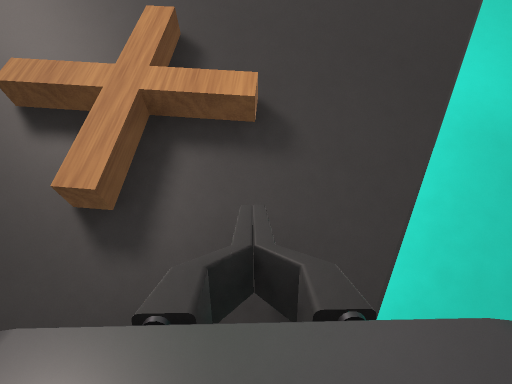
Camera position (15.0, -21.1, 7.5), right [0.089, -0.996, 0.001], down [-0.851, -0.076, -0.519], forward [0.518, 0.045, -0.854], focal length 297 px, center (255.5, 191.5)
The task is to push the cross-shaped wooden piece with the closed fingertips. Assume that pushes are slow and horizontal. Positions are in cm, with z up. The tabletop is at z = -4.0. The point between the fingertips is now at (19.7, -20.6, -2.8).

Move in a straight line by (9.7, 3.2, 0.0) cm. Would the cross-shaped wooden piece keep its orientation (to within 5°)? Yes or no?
No
